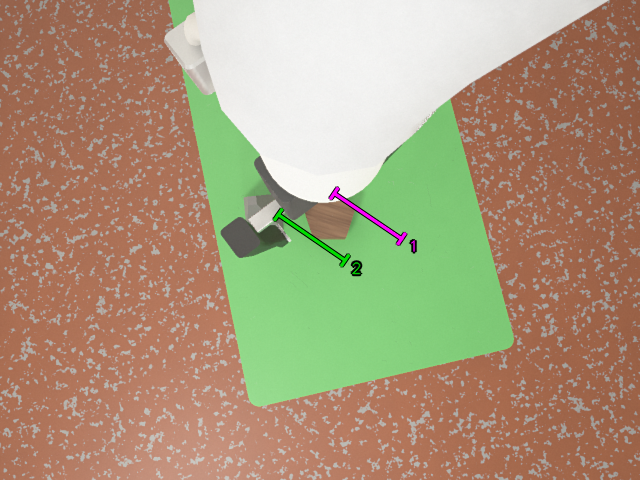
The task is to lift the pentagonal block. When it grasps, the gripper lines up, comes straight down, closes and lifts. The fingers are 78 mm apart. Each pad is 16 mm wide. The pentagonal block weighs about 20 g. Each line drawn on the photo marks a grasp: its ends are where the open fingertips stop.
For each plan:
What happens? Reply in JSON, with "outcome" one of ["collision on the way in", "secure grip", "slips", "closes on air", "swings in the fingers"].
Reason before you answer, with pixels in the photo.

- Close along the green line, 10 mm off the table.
Open fingertips: (278, 214) and (345, 260)
Way in: a finger hits the pyramid at (257, 204).
Answer: {"outcome": "collision on the way in"}
